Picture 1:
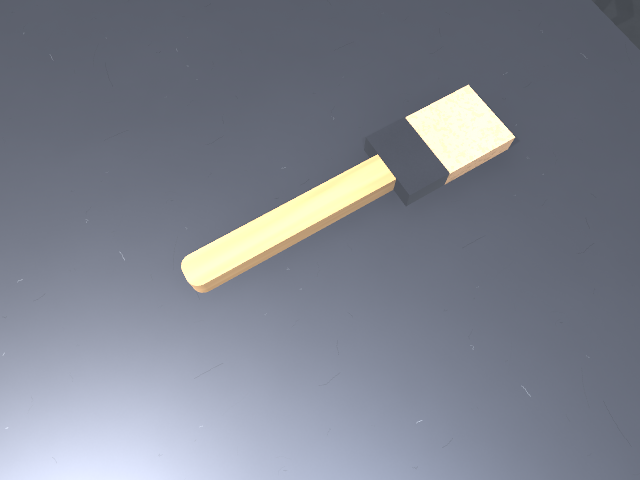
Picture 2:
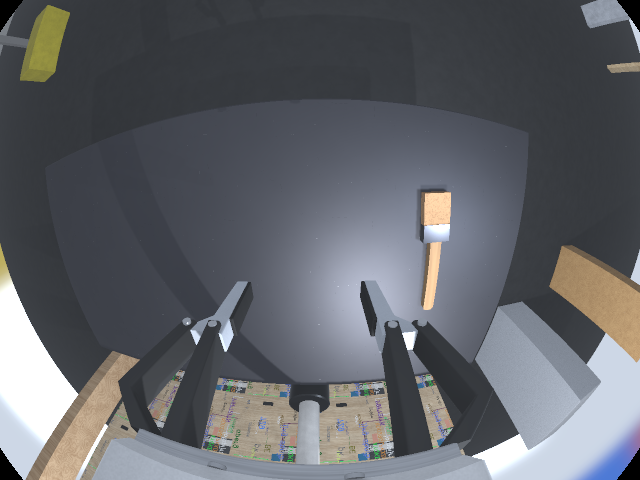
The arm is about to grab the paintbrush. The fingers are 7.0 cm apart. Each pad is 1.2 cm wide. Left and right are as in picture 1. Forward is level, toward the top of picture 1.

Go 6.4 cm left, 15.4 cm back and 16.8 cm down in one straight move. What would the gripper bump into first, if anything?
Nothing
